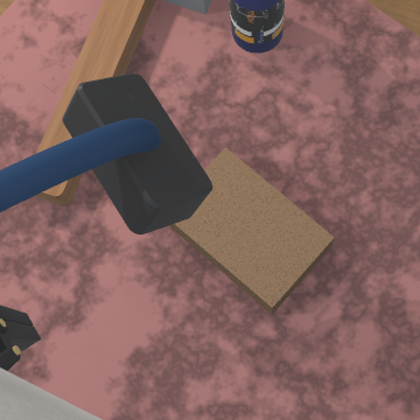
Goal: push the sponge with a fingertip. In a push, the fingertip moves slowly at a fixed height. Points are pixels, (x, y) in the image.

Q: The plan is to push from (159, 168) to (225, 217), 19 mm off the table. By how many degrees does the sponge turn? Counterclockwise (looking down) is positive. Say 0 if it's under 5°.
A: 0
